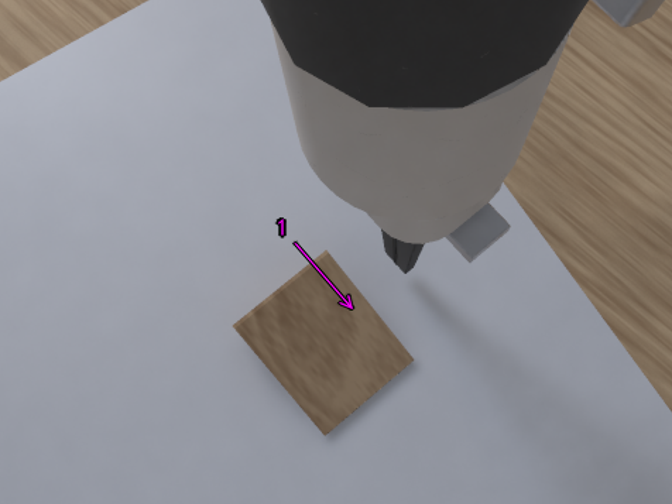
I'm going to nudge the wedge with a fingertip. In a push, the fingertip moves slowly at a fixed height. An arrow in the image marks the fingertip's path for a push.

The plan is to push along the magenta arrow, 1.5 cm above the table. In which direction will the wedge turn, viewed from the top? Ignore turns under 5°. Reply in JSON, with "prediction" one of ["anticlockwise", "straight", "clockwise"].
{"prediction": "clockwise"}
